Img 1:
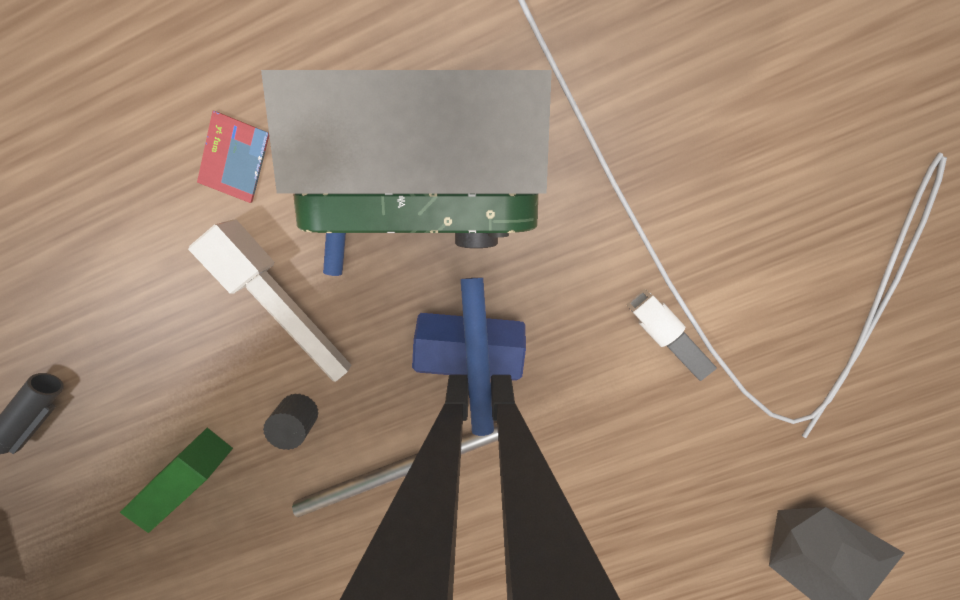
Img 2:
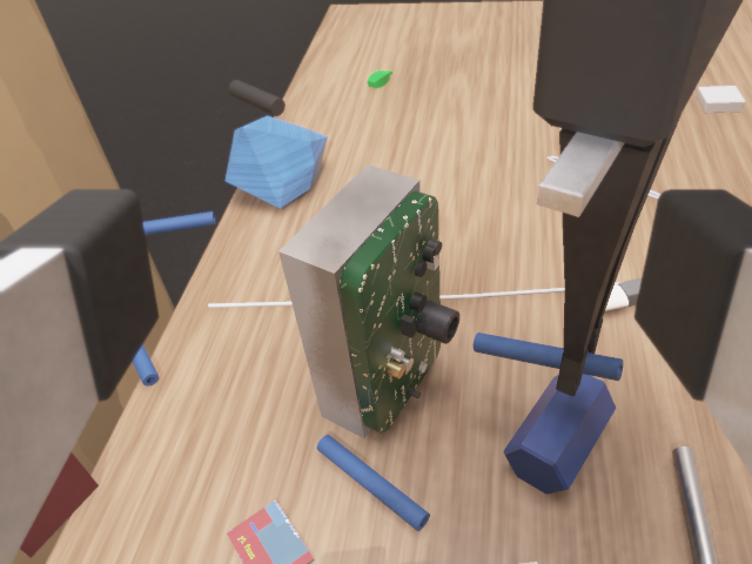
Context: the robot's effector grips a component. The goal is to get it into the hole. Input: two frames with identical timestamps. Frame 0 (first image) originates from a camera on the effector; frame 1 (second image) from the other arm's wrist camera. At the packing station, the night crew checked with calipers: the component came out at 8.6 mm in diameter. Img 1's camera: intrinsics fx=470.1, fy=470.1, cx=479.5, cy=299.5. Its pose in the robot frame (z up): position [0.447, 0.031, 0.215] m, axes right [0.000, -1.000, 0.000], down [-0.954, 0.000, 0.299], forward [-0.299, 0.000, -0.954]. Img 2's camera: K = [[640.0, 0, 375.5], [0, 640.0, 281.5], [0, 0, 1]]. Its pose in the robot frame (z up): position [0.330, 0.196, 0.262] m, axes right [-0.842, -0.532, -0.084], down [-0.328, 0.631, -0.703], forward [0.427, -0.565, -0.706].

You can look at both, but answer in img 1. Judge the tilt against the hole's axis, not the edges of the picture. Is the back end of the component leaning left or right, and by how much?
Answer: Right, 4°
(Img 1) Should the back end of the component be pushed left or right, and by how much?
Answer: Left, 4°
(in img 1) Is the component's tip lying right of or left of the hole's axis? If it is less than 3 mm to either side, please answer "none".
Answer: none
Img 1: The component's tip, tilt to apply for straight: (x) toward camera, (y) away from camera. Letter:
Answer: x
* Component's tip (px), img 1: [471, 278]
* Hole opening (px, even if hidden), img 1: [476, 244]
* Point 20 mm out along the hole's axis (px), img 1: [476, 297]
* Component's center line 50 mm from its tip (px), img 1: [481, 408]
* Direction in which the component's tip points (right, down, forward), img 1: [-0.07, -0.99, -0.09]
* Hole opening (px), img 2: [452, 327]
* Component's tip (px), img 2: [477, 342]
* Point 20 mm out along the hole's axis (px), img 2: [494, 344]
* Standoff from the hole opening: 12.8 mm
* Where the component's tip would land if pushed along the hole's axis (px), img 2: [450, 331]
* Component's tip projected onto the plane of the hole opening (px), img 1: [471, 244]
